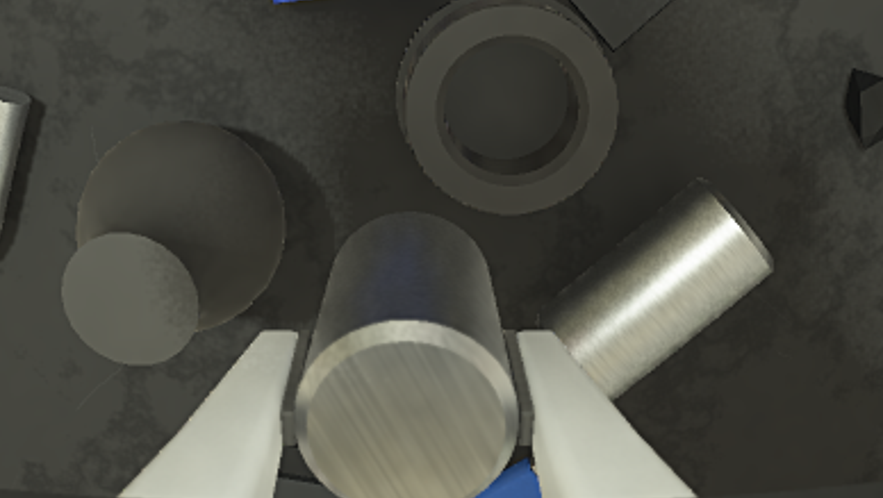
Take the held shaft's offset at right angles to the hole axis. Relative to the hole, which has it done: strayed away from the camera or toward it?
away
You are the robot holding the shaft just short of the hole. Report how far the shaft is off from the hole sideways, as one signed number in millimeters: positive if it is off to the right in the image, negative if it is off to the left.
-27.4 mm
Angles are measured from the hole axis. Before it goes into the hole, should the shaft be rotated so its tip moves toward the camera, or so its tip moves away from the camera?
It should be rotated so its tip moves toward the camera.
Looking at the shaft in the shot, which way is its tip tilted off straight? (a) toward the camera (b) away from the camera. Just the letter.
b
